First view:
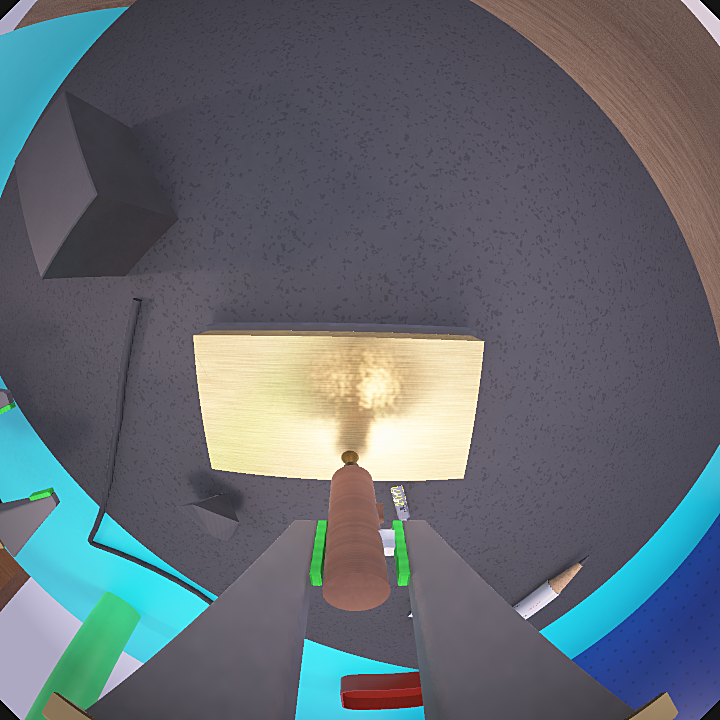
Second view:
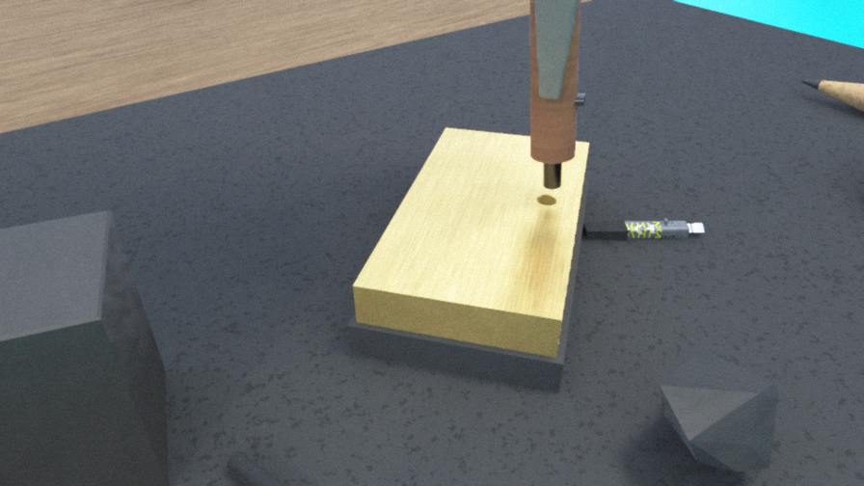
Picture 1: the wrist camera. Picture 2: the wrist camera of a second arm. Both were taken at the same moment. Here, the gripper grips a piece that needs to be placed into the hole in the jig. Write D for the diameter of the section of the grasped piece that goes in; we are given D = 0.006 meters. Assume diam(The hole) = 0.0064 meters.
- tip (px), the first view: (351, 468)
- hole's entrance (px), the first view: (349, 458)
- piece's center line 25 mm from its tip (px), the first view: (352, 507)
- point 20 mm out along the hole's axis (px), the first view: (348, 489)
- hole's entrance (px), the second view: (547, 199)
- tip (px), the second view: (552, 185)
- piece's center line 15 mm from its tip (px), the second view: (552, 142)
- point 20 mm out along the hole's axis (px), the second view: (553, 144)
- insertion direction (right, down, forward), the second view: [0.01, 0.82, 0.57]
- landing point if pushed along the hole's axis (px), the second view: (550, 199)
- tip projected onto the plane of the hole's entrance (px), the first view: (351, 460)
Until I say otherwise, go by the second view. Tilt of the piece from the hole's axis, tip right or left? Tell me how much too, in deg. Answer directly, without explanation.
5 degrees right
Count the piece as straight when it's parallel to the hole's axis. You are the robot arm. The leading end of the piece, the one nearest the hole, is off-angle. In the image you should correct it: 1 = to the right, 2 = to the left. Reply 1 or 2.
2
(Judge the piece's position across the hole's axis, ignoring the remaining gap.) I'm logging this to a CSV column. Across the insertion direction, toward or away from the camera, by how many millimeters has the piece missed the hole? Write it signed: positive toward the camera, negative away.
-0.6
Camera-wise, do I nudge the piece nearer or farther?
nearer
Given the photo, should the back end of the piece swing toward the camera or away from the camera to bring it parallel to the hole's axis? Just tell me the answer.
toward
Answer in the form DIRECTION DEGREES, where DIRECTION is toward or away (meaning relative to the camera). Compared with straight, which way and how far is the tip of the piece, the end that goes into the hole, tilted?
toward 3
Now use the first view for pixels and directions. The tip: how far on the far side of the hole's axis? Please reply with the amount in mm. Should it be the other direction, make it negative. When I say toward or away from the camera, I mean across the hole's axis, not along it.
1.1
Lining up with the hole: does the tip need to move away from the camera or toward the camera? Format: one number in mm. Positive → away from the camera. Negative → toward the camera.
-1.1
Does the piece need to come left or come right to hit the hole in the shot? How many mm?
Left, 0.7 mm
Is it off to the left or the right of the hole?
right
